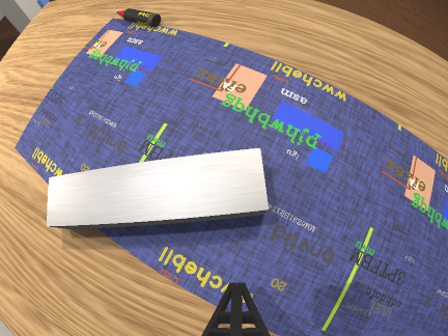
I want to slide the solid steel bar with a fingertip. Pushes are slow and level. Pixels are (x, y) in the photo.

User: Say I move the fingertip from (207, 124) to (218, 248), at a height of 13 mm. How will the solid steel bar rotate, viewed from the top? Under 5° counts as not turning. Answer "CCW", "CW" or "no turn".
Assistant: CW
